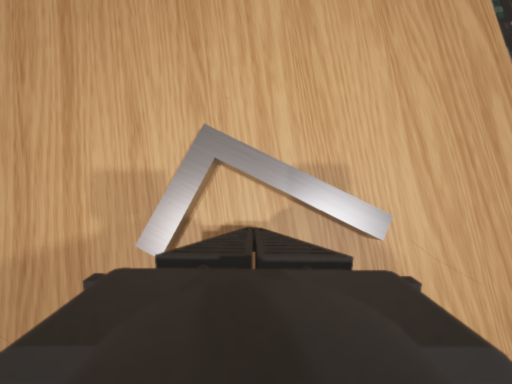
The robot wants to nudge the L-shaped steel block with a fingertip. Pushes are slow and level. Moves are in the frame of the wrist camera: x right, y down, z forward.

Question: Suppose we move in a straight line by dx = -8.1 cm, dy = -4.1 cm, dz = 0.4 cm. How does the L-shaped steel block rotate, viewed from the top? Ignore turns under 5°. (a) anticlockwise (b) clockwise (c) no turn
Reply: b

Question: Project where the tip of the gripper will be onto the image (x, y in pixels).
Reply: [141, 174]

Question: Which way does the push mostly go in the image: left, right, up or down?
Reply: left
